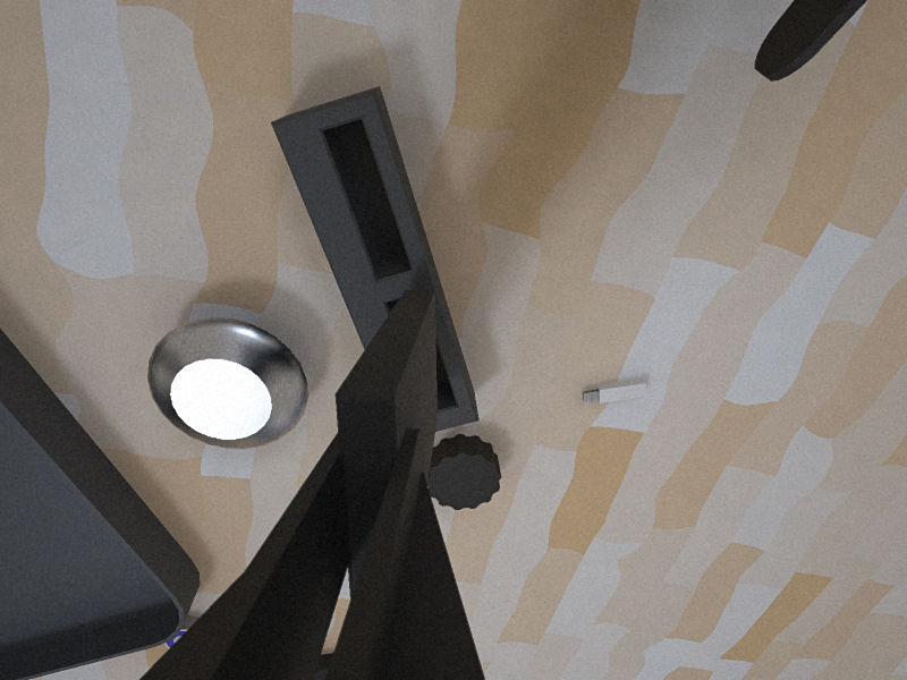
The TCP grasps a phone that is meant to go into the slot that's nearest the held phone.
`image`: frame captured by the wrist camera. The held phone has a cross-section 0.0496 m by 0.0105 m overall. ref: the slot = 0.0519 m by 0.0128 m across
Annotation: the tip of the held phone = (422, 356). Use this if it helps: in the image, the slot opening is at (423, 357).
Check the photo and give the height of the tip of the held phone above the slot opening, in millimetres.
8 mm
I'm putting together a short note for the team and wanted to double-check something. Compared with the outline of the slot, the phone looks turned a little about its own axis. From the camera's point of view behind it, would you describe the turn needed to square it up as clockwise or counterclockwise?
Counterclockwise
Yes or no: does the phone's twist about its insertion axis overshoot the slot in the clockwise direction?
Yes
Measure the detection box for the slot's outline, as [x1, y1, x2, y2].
[386, 294, 457, 413]
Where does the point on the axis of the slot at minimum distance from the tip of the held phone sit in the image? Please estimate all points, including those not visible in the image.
(423, 369)
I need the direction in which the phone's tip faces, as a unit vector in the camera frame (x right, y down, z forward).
[0.04, -0.27, 0.96]
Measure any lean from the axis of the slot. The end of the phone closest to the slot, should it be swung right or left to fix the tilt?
It should be swung left.
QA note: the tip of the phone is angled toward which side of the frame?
Right
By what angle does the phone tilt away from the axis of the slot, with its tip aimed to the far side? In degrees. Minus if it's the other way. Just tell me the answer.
13
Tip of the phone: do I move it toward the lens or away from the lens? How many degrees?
Toward the lens, 13°
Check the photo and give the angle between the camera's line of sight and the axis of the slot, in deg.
30 degrees
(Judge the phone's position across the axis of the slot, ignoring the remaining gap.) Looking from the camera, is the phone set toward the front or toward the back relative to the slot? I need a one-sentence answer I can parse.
It is set toward the front.
